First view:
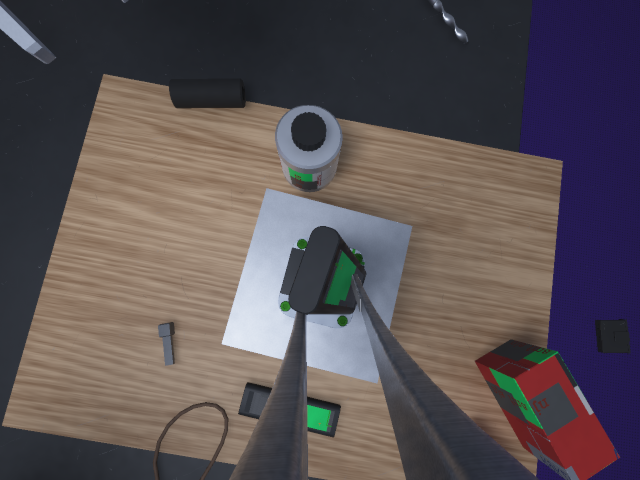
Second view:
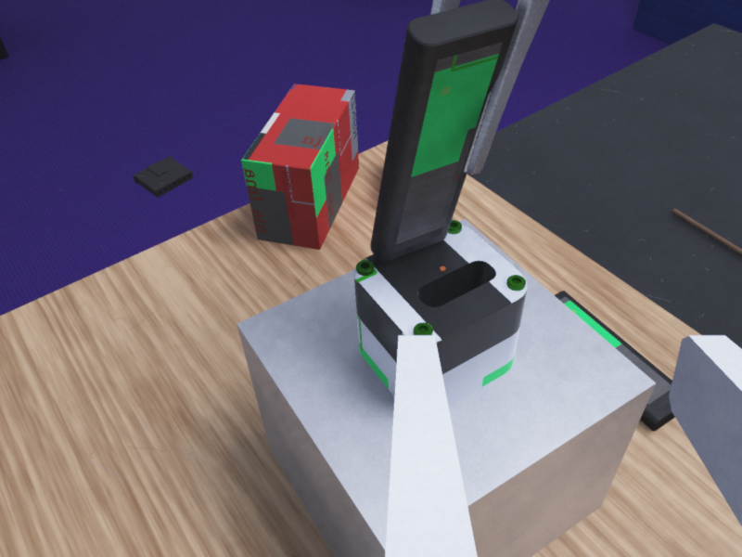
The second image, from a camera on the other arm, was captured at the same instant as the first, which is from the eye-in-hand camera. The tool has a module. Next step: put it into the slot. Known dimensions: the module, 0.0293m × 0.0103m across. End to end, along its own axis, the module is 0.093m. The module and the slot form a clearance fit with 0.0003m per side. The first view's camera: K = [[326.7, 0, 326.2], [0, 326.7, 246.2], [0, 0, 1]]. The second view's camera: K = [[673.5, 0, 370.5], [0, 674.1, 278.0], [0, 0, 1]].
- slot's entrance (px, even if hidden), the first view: (311, 284)
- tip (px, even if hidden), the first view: (352, 289)
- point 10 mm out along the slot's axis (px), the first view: (311, 284)
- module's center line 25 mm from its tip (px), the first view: (346, 286)
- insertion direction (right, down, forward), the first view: [-0.04, 0.12, 0.99]
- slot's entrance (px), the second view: (457, 283)
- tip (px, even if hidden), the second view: (408, 240)
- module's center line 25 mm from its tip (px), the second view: (419, 196)
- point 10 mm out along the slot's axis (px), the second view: (458, 261)
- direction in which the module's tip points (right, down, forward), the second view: [-0.10, 0.52, 0.85]
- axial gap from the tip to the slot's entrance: 3.0 mm
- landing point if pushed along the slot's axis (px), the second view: (408, 246)
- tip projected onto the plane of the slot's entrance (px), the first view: (351, 289)
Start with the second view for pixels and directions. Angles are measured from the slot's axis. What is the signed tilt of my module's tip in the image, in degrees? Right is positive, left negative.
-9°
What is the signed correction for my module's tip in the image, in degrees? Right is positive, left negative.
9°
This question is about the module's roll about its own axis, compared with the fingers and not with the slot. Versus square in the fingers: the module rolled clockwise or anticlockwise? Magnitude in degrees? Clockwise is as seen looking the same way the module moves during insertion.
clockwise, 23 degrees
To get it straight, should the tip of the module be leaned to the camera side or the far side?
Lean it 13° to the camera side.
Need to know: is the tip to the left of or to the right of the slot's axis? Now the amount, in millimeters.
left, 17.4 mm
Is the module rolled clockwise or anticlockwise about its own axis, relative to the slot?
clockwise
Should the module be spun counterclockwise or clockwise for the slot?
Counterclockwise
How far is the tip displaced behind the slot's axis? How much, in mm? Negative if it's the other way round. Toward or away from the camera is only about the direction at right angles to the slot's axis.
+17.5
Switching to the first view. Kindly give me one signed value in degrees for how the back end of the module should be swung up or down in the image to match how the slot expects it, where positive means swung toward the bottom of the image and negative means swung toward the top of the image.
+5°
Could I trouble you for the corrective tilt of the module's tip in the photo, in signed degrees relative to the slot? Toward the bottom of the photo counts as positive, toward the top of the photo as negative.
-5°
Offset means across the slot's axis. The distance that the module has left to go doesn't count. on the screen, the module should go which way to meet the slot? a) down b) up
b
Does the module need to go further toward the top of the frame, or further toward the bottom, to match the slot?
Further toward the top
